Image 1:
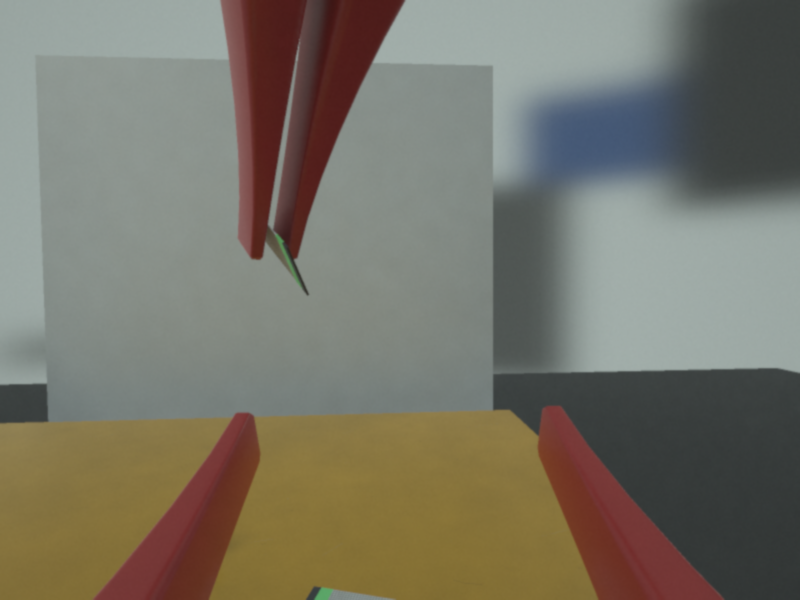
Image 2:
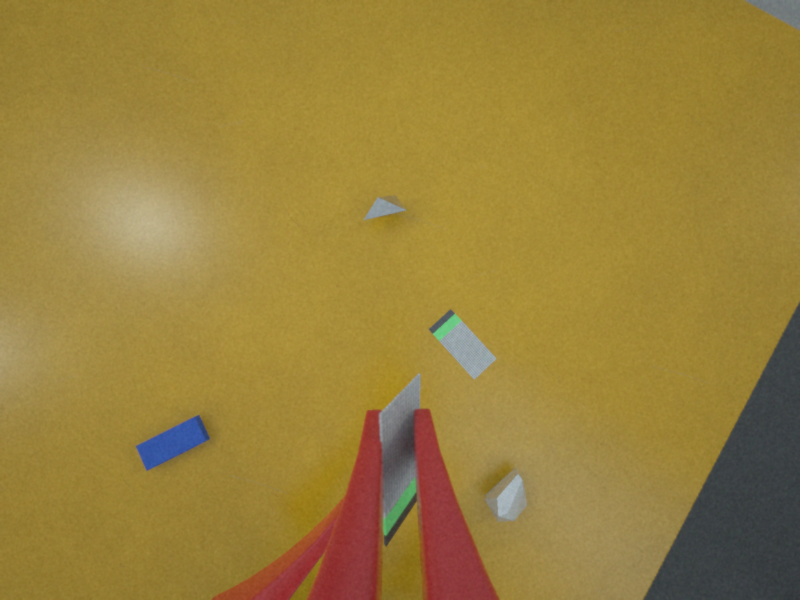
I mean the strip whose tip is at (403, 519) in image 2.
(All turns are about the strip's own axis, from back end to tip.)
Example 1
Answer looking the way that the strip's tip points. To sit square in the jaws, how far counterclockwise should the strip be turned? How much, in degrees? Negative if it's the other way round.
31
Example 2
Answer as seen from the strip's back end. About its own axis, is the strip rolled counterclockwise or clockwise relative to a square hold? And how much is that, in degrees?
Clockwise, 31°
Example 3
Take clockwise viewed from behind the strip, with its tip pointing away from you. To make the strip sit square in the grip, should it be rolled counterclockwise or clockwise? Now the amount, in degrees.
Counterclockwise, 31°
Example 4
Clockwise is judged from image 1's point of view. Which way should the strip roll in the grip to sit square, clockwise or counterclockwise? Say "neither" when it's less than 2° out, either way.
Clockwise
